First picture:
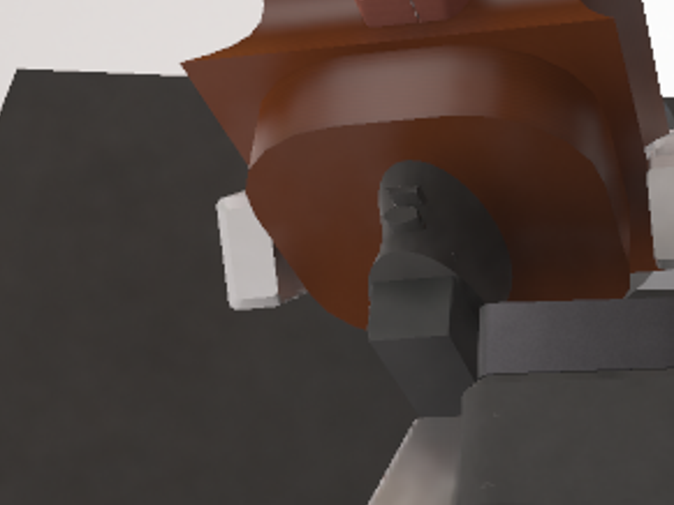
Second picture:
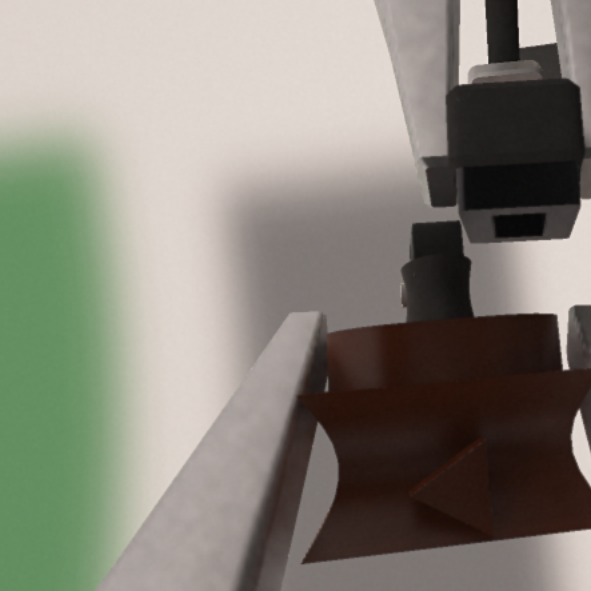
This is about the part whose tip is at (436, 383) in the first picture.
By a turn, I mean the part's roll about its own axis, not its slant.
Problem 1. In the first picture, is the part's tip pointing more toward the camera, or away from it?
toward
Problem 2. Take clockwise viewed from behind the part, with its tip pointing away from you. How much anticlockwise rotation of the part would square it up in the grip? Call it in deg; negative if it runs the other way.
4
